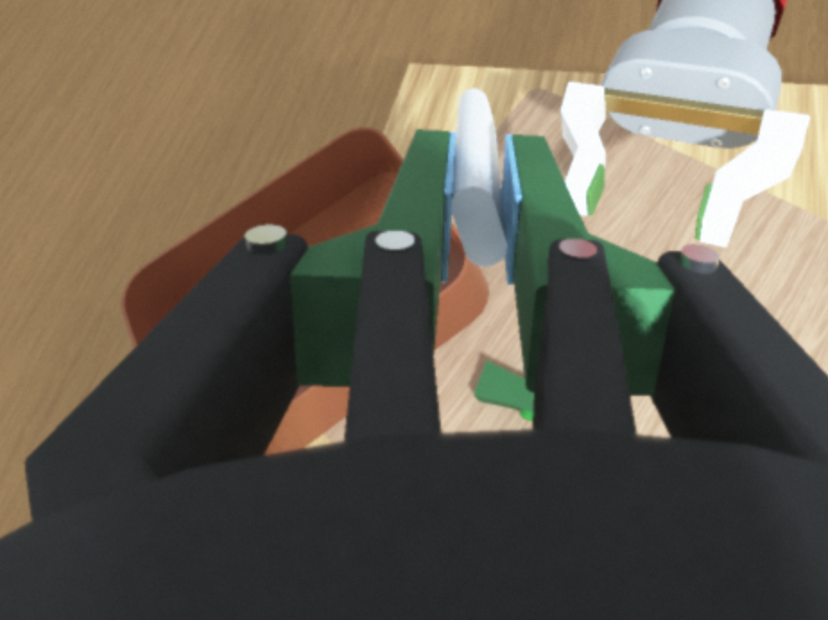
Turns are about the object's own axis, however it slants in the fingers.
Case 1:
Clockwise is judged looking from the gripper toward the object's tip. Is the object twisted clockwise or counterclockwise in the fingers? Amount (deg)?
Counterclockwise, 19°
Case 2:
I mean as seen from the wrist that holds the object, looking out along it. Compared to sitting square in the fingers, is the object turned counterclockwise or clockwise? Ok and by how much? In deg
Counterclockwise, 19°
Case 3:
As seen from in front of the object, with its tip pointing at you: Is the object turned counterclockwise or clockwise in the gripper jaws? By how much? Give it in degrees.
Clockwise, 19°
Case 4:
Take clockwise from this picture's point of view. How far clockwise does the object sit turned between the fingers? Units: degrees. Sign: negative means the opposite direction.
-19
